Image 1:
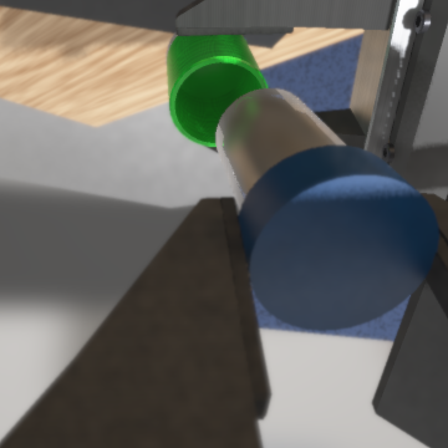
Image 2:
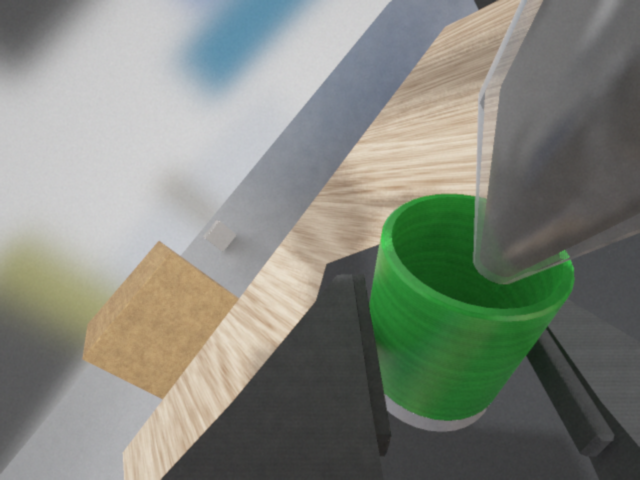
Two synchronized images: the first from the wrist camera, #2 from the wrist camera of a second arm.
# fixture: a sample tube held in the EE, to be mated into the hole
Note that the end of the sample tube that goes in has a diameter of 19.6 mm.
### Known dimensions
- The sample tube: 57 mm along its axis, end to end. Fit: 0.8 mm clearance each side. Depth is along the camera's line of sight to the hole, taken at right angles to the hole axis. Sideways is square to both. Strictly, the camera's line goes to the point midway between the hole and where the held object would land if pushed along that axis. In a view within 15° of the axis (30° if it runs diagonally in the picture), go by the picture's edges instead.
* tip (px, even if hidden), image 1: (245, 106)
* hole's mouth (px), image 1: (219, 105)
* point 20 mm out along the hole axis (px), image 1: (231, 150)
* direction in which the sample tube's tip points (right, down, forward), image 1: [-0.08, -0.44, 0.89]
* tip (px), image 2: (494, 267)
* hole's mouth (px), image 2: (473, 244)
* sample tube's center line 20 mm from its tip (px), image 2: (617, 99)
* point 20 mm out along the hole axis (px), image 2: (535, 87)
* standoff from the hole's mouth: 2 mm
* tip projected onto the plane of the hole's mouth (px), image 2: (489, 277)
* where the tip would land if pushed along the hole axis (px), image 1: (244, 103)
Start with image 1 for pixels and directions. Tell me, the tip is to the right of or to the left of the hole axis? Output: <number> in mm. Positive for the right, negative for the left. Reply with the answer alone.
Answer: 6
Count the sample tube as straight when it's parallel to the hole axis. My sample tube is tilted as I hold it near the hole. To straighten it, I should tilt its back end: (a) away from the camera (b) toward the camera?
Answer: a
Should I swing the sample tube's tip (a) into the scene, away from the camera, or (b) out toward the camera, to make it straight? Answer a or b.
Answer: b
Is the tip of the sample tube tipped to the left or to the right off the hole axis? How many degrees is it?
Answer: left, 4.6°
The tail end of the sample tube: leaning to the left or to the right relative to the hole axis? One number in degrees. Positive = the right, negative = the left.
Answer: 4.6
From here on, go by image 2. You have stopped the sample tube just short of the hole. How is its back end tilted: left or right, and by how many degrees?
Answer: Right, 7.8°
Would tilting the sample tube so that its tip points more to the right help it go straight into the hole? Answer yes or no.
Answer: yes
